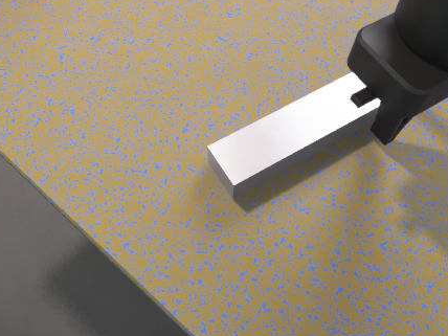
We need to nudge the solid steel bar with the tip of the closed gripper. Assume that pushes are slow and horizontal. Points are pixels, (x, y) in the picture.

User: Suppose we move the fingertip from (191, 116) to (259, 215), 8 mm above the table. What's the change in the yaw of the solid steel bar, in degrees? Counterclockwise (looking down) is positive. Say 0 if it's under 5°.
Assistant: 35
